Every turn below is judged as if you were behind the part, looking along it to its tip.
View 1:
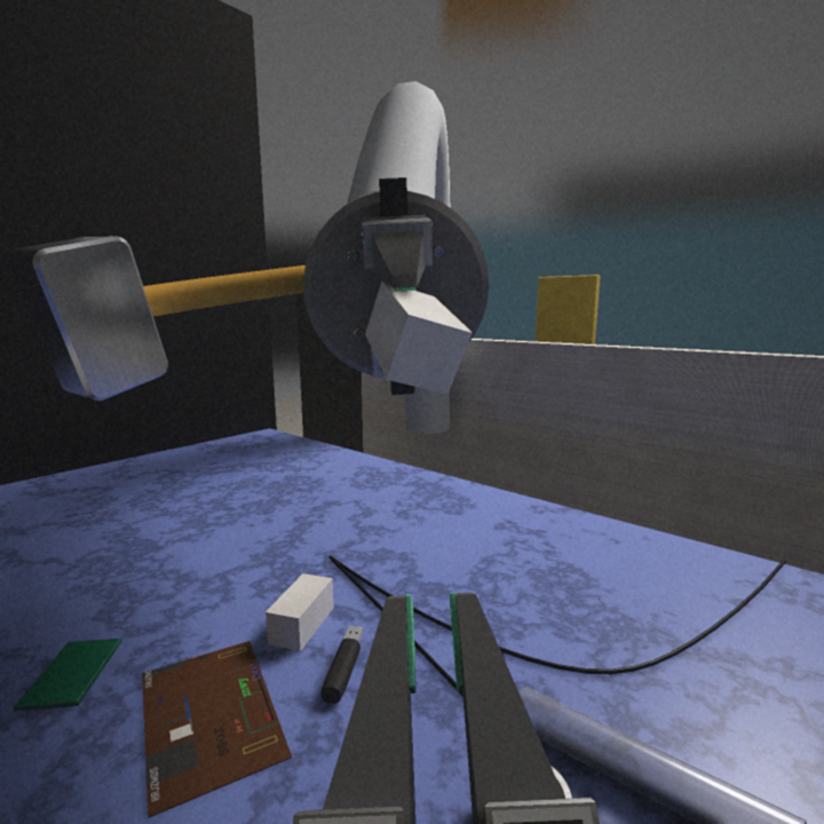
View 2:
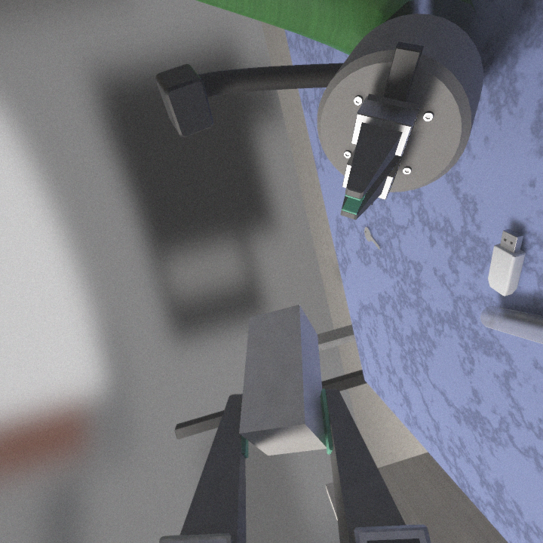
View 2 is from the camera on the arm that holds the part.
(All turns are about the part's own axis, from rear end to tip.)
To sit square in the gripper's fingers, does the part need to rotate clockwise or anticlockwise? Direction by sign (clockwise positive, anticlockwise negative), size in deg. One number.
20.9
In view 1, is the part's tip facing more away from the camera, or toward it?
toward
